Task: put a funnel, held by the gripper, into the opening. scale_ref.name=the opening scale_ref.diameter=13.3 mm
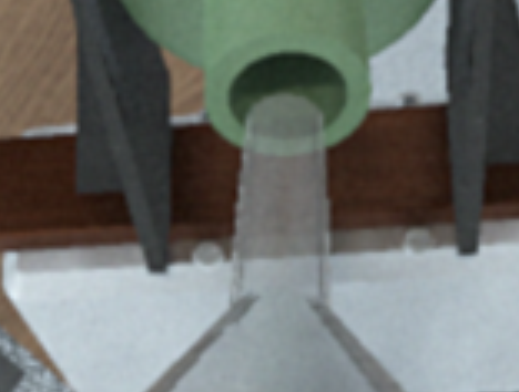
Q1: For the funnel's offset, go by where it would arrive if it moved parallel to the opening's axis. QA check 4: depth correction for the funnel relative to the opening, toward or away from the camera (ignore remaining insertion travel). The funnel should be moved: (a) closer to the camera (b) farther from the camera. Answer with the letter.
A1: a
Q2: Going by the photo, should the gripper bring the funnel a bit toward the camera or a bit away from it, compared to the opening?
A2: A bit toward the camera, 1.9 mm.
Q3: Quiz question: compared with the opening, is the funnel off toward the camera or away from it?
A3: Away from it
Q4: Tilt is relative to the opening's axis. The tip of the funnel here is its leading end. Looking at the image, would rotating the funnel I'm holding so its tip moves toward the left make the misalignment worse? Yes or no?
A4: No
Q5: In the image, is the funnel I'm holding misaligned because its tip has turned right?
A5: Yes
